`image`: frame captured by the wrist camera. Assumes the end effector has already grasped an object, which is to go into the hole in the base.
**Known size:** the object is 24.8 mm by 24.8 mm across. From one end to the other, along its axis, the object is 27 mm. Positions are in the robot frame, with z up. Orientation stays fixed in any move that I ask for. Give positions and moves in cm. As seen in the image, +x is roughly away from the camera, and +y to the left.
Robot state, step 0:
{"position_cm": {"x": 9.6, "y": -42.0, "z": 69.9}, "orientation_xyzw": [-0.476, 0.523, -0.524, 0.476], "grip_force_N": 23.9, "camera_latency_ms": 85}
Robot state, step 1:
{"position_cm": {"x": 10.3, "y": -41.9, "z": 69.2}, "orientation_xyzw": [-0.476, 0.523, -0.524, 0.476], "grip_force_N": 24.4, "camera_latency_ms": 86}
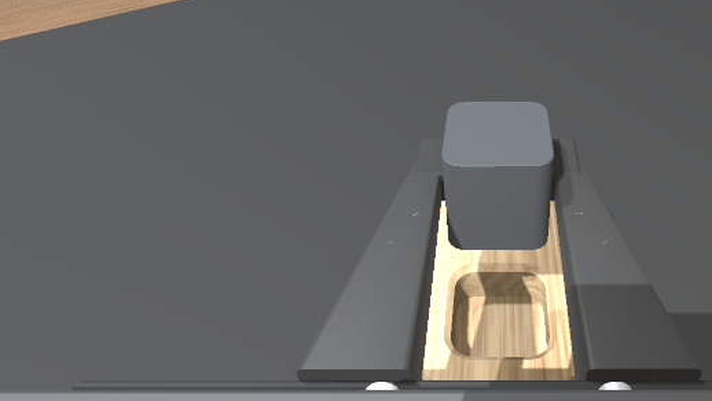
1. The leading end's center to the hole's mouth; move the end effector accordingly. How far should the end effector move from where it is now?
{"x": 0.2, "y": -0.1, "z": -4.3}
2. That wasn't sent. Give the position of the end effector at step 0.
{"x": 9.6, "y": -42.0, "z": 69.9}
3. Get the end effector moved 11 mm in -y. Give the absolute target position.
{"x": 10.3, "y": -43.0, "z": 69.2}
